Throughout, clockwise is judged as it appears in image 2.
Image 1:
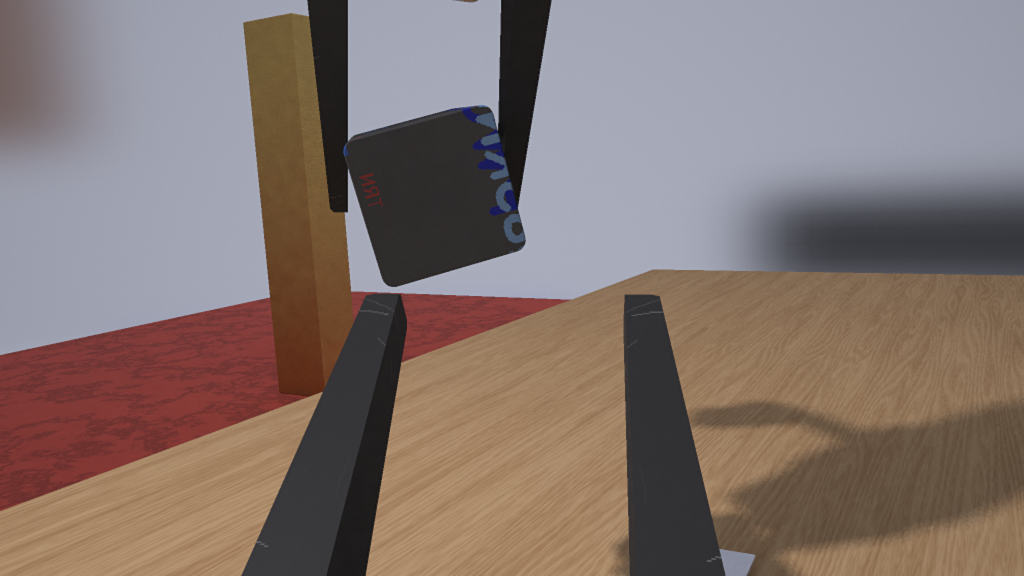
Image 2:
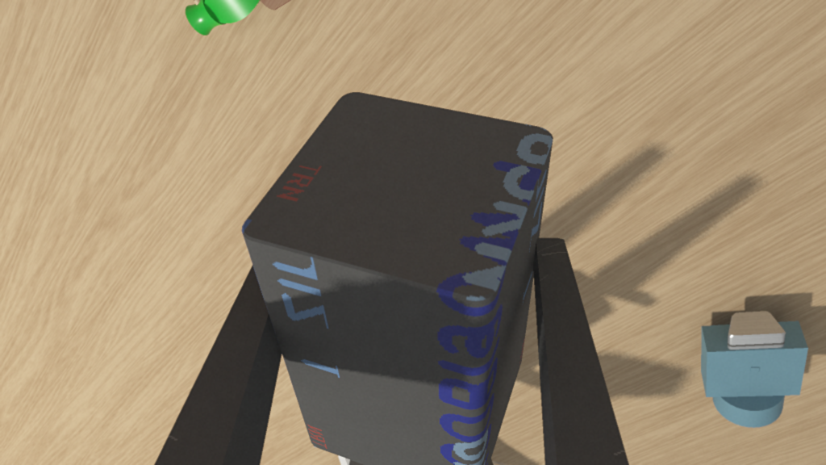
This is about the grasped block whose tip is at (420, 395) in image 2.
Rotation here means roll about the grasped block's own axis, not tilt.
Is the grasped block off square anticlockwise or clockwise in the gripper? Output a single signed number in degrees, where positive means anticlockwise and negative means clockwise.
-17
